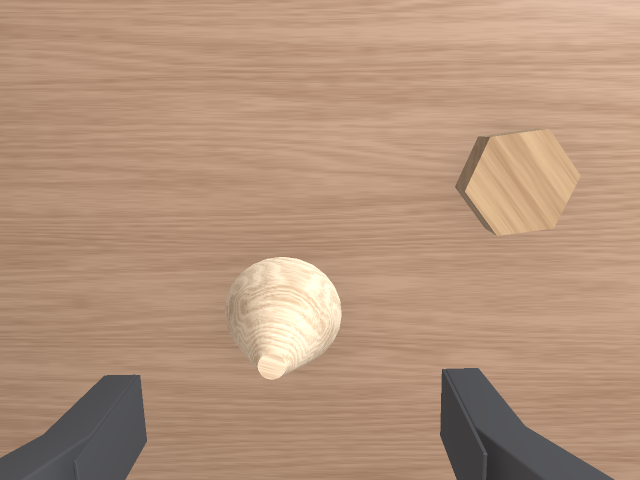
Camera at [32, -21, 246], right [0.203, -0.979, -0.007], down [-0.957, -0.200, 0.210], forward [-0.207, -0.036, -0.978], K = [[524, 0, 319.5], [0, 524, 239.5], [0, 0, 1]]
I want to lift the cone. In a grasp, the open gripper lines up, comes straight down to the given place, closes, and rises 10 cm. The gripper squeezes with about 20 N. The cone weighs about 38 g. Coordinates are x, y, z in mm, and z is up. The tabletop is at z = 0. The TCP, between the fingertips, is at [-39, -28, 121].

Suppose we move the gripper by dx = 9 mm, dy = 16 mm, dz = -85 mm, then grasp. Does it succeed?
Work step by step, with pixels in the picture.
Open fingertips: [177, 274] and [364, 270]
Their height above the table: 35 mm
Way in: clear.
Between the pads: nothing. They close 7 mm to the side of it.
Answer: No.

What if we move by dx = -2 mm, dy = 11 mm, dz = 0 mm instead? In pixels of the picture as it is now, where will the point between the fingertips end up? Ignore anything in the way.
[247, 403]

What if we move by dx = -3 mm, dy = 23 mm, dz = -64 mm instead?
[240, 312]

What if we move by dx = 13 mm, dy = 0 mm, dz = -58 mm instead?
[308, 292]

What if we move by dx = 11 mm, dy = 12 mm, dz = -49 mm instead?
[274, 296]

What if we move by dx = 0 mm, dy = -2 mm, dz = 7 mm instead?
[297, 421]

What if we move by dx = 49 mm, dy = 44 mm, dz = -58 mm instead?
[206, 171]

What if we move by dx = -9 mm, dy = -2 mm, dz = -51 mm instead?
[300, 355]

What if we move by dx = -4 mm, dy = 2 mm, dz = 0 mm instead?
[282, 419]
